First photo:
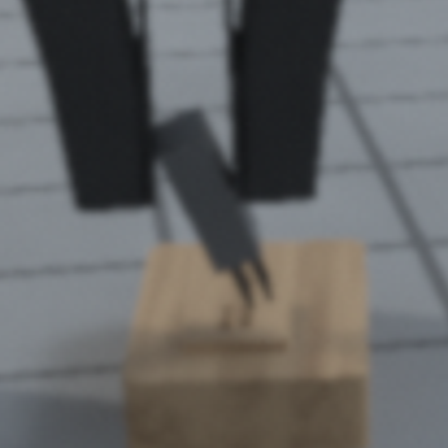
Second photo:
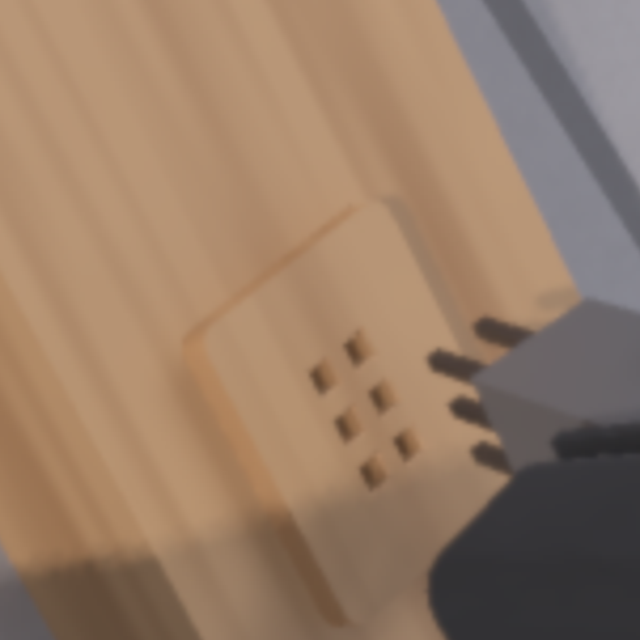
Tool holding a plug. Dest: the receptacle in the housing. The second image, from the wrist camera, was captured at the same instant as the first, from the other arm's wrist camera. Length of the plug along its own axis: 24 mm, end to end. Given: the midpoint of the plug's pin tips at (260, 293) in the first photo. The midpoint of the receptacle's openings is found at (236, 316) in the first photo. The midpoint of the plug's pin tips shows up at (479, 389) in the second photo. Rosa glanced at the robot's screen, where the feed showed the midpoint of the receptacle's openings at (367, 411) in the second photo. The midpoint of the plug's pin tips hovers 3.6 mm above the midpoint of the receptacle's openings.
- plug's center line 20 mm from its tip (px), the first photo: (192, 159)
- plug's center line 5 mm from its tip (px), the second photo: (541, 412)
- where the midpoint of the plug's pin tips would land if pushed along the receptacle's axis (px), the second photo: (422, 401)
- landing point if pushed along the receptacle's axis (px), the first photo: (261, 320)

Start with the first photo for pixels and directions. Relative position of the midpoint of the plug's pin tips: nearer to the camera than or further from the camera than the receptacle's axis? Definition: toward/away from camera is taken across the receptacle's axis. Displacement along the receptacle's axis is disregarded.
nearer

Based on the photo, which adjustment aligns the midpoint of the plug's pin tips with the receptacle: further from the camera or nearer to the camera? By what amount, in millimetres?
further, 1.5 mm

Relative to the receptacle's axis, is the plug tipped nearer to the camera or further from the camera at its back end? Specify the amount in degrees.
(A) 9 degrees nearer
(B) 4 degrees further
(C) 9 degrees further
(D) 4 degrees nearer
A

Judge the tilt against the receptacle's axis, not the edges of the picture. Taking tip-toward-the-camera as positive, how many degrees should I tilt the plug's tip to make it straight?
9 degrees

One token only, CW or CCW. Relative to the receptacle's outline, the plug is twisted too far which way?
CCW

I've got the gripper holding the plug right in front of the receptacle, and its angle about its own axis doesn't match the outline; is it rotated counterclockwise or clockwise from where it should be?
It's rotated 4° counterclockwise from where it should be.

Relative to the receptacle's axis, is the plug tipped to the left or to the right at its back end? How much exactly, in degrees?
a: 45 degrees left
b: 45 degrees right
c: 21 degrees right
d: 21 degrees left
d

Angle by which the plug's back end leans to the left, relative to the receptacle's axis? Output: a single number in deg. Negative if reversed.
21

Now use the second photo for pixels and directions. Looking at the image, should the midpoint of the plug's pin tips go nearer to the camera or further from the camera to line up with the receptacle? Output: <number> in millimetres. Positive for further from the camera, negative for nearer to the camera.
-3.4

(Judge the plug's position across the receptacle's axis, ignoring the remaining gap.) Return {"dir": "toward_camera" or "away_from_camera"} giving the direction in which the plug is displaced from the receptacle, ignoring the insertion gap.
{"dir": "away_from_camera"}
